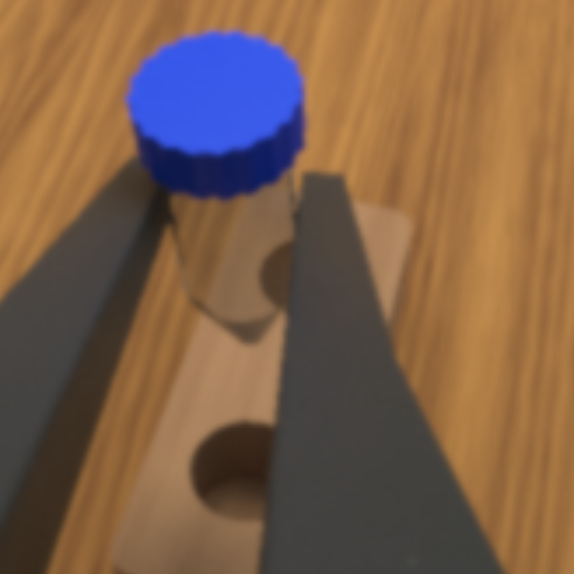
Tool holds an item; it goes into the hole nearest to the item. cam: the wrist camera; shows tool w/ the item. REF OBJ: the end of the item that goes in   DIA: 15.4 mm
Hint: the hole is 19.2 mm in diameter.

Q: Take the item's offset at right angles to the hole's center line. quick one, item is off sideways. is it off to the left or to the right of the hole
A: to the right

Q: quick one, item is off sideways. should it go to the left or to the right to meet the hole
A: to the left

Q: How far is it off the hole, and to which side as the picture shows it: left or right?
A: 1.3 mm to the right

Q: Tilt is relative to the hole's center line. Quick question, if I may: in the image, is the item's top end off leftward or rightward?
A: It is off 4° leftward.

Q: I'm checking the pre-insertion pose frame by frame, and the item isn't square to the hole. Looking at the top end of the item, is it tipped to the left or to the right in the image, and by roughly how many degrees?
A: To the left, about 4°

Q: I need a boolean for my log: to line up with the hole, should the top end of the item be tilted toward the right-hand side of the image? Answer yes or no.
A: yes
